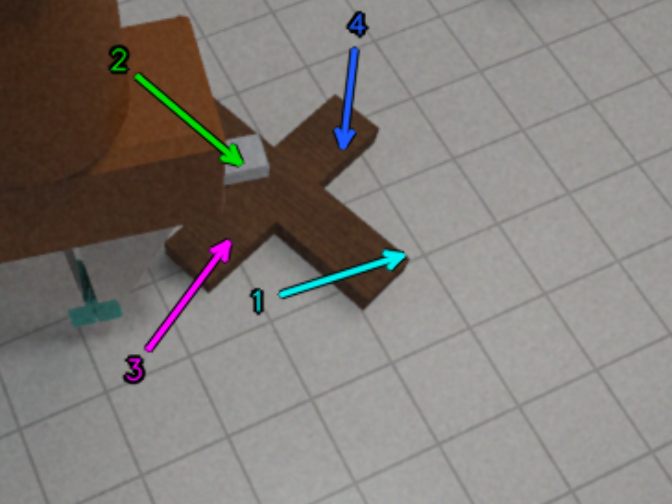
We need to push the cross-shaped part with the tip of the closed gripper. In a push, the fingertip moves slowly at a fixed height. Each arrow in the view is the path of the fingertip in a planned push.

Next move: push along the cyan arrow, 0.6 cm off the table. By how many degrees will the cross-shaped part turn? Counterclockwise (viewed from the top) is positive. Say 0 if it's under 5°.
27

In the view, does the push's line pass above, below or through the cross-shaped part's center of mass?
Below it

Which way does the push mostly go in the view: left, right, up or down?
right

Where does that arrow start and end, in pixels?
From (281, 294) to (401, 255)
